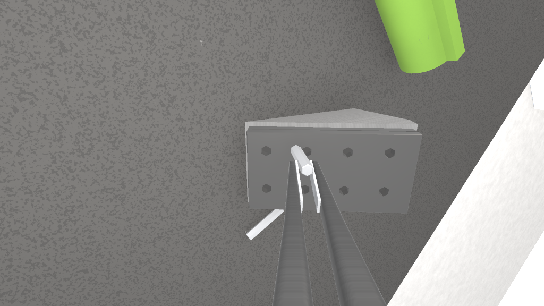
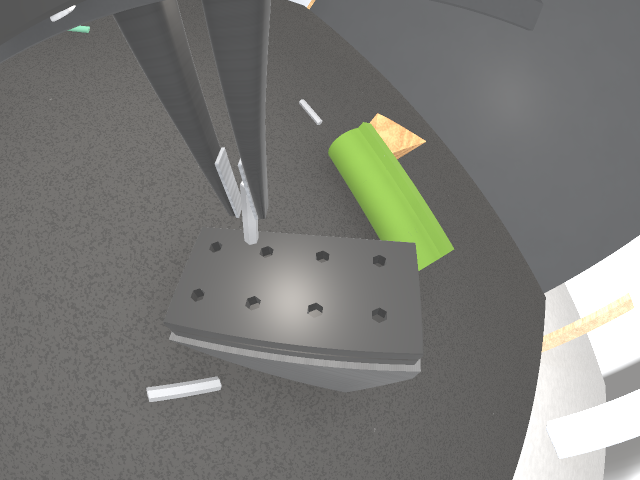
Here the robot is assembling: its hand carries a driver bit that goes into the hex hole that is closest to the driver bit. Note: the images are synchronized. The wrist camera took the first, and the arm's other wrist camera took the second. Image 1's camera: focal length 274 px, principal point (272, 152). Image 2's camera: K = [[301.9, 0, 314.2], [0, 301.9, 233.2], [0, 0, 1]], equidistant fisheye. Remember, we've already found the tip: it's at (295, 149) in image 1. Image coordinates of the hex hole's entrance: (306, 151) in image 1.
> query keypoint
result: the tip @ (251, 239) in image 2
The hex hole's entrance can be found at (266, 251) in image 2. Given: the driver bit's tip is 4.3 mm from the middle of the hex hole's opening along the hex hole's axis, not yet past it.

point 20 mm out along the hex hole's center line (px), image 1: (309, 164)
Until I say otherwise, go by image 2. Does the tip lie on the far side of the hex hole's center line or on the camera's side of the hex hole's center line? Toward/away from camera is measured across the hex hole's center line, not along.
far side
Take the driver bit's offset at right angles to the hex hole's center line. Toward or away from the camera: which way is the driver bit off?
Away from the camera
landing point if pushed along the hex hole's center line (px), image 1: (295, 147)
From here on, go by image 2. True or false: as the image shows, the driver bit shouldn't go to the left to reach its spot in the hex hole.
True
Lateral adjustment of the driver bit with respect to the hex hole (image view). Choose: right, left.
Right
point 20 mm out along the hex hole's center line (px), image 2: (258, 220)
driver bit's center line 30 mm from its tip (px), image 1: (306, 168)
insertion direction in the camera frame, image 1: [0.06, -0.33, 0.94]
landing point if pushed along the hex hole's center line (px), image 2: (253, 246)
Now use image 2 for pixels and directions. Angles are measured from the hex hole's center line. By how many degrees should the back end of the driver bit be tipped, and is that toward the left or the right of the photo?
8°, toward the left.
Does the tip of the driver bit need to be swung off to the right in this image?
Yes.
